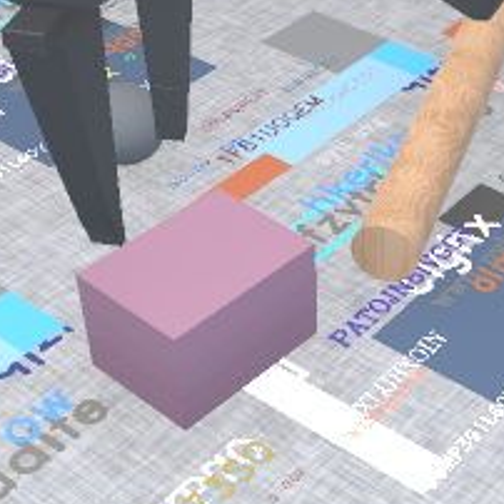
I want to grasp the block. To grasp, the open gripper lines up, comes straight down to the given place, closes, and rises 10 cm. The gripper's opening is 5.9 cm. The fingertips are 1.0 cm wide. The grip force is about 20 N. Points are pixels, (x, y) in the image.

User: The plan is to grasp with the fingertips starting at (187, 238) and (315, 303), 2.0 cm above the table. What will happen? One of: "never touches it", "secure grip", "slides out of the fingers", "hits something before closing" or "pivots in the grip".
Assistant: secure grip
